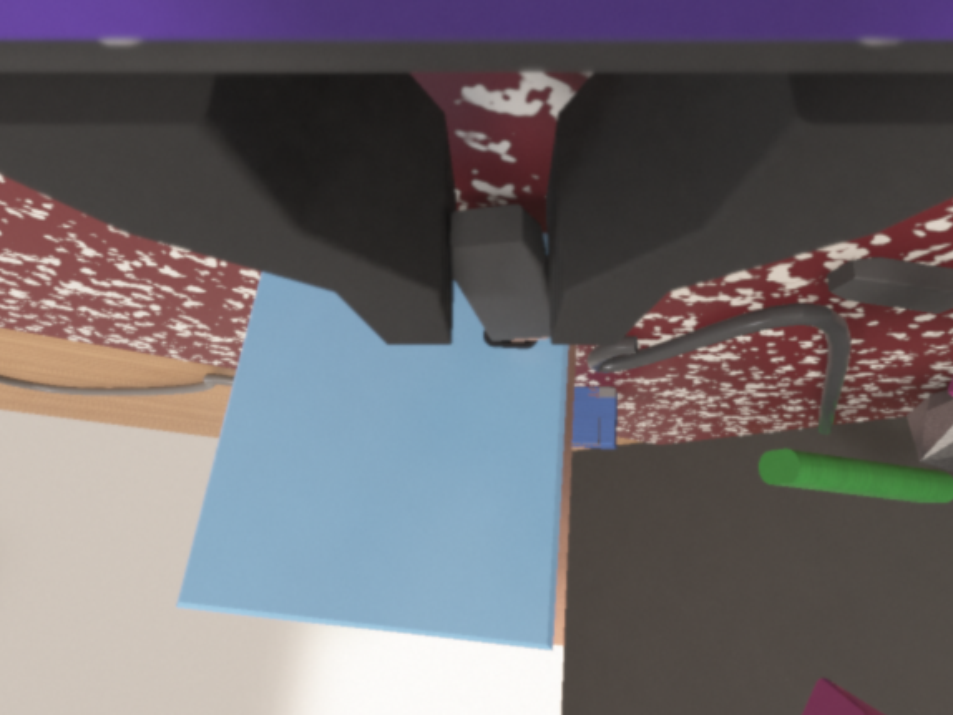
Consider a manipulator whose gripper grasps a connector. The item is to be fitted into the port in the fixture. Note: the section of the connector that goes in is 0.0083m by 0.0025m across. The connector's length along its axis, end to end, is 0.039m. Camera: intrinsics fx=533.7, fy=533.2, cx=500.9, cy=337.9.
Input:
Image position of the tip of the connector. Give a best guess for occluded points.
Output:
(529, 334)
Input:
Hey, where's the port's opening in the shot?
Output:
(510, 335)
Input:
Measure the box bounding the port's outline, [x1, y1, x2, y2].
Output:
[488, 327, 533, 343]
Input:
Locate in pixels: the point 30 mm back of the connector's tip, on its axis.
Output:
(500, 261)
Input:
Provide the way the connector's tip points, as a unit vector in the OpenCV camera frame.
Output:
[0.18, 0.33, 0.93]
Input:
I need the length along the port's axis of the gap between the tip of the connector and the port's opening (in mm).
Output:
4 mm
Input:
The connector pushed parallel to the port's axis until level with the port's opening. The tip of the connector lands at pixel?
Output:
(530, 340)
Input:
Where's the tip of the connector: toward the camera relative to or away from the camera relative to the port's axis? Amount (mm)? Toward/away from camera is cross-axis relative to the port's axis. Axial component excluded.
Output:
Toward, 2 mm
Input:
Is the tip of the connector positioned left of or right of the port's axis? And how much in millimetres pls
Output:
Right, 4 mm
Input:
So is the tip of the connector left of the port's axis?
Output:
No
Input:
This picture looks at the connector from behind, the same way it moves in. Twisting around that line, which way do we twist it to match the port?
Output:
Clockwise.
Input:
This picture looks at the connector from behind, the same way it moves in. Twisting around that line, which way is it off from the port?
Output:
Counterclockwise.
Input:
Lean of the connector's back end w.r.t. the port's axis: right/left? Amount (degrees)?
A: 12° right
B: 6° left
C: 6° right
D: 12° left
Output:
B
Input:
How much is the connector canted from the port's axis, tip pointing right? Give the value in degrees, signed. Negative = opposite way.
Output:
6
